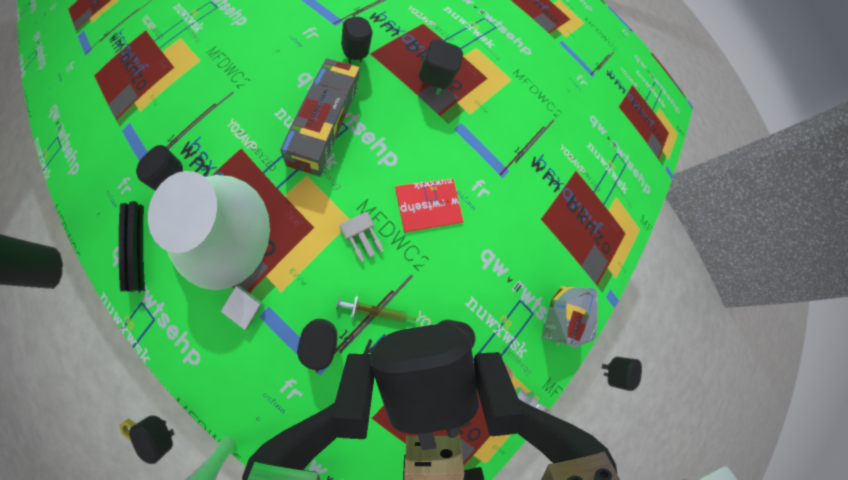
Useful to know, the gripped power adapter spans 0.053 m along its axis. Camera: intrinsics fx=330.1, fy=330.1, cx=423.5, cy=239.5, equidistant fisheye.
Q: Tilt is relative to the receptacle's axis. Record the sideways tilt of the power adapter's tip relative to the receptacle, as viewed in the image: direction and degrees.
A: Right, 11°
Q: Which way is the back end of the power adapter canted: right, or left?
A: It's canted left.
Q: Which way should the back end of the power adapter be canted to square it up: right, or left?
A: It should be canted right.
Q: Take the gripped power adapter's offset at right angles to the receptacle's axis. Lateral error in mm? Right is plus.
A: 2.4 mm
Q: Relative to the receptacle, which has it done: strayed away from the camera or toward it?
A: away
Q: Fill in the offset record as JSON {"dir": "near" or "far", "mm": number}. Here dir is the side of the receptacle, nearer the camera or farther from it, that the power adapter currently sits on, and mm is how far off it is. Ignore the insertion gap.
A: {"dir": "far", "mm": 1.7}
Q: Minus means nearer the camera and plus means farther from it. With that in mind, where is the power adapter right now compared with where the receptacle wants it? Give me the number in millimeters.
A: +1.7 mm
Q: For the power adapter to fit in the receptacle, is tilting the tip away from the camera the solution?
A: Yes
